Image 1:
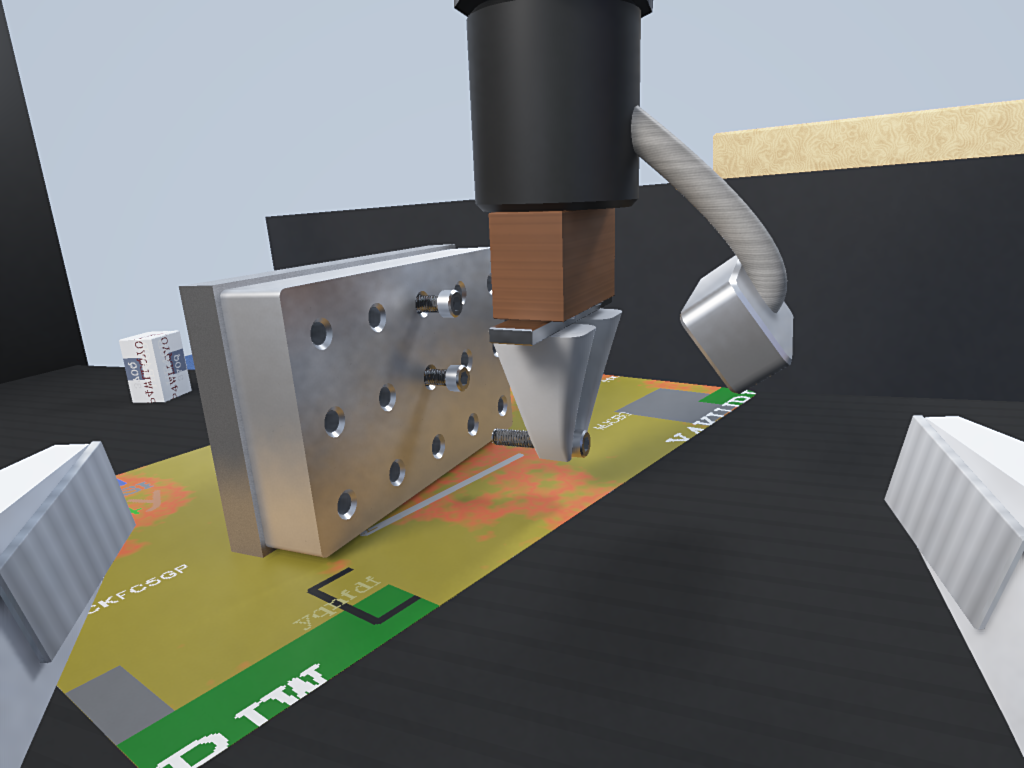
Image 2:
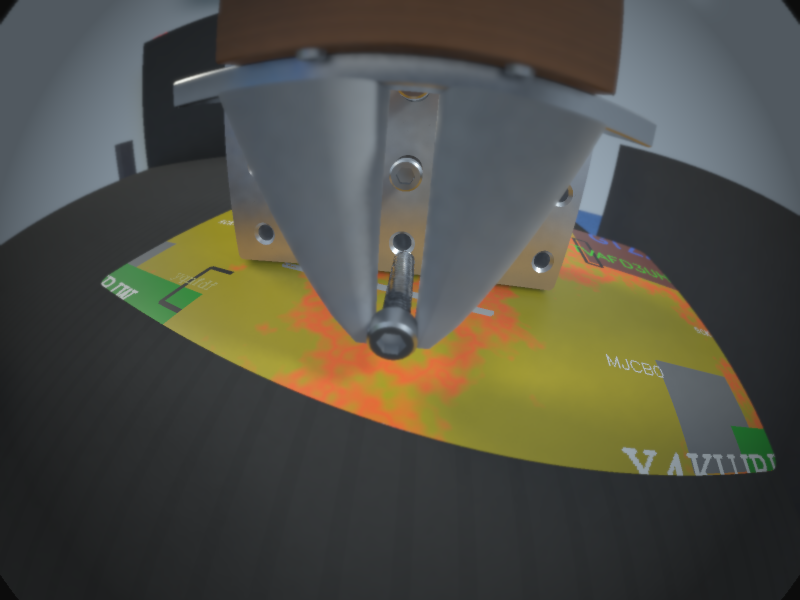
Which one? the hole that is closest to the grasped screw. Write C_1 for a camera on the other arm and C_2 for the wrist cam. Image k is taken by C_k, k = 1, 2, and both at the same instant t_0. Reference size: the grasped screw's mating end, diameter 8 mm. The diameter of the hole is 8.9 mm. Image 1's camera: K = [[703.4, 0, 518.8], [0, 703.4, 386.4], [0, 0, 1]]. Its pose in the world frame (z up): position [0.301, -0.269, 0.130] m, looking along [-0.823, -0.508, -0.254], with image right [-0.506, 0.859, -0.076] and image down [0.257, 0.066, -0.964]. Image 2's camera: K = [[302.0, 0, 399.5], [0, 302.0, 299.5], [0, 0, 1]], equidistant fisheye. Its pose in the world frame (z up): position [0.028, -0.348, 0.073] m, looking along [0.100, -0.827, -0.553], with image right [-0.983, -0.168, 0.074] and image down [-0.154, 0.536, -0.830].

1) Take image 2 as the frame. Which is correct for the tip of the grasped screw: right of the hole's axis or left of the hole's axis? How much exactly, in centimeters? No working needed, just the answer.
Right, 0.21 cm

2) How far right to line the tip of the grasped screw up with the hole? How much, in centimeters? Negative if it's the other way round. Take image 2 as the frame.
-0.21

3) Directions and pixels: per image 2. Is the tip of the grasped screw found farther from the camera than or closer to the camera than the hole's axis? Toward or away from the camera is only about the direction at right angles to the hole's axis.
Closer

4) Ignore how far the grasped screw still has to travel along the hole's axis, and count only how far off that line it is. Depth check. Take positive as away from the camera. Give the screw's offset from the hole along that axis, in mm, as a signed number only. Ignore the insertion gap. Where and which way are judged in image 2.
-6.6
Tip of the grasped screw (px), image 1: x=495, y=436
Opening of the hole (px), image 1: x=438, y=446
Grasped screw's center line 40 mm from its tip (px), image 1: x=574, y=443
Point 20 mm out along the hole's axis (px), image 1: x=474, y=449
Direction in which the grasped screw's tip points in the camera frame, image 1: [-0.90, -0.04, 0.43]
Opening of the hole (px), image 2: x=401, y=243
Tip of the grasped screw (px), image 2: x=404, y=260
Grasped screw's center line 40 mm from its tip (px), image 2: x=393, y=329
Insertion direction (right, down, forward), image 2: [0.08, -0.55, 0.83]
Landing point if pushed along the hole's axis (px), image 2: x=408, y=231
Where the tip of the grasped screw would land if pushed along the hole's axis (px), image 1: x=440, y=432
